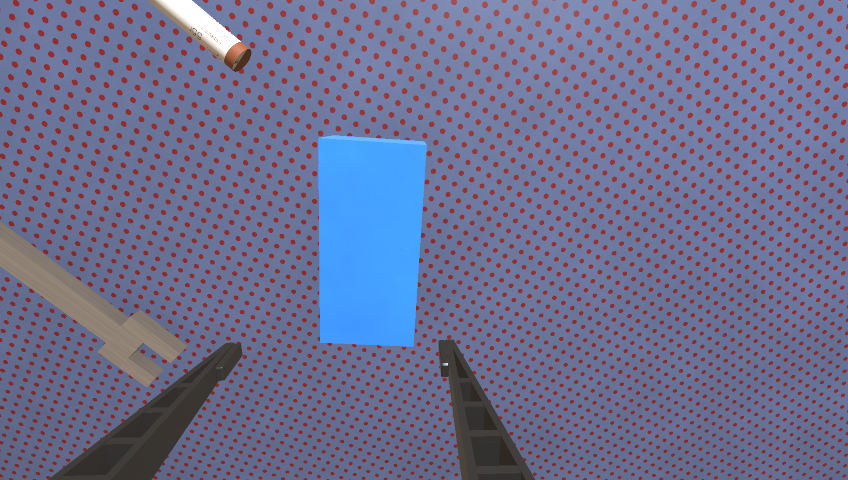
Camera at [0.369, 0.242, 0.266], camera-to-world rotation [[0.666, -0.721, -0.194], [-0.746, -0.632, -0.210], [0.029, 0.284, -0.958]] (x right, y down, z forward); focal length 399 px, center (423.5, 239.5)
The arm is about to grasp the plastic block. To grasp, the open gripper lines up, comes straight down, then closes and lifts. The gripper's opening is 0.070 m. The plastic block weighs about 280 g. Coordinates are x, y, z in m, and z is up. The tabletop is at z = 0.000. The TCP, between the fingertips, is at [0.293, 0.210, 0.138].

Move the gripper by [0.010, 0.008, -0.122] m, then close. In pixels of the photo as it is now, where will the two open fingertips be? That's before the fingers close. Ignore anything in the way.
[318, 227] and [428, 226]

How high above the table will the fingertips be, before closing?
0.016 m

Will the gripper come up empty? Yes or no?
No

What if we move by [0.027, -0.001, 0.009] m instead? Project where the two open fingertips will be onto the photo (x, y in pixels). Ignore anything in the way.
[282, 308] and [497, 305]

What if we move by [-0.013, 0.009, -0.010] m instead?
[212, 343] and [396, 341]
